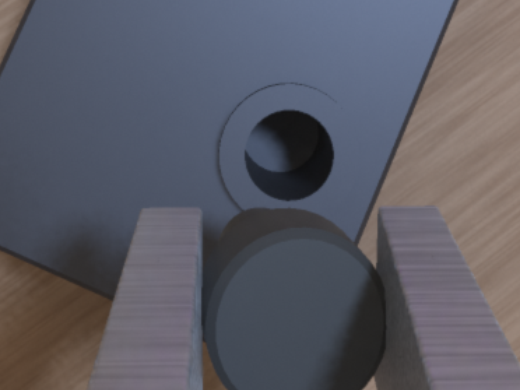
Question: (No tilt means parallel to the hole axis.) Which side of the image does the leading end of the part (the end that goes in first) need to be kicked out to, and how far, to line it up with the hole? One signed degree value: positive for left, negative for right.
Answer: -6.8°
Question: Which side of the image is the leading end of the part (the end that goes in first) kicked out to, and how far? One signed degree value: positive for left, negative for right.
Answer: 6.8°
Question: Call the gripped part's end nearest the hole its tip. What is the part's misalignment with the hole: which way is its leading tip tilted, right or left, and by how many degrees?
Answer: Left, 6.8 degrees
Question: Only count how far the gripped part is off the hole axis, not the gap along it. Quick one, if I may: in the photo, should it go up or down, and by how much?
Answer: Up, 8.0 mm
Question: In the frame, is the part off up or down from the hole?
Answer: down
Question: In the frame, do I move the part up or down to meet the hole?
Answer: up
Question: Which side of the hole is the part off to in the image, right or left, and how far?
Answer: Left, 6.4 mm
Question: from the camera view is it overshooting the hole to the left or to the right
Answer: to the left
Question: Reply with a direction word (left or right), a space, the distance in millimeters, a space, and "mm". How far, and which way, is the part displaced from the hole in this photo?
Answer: left 6.4 mm
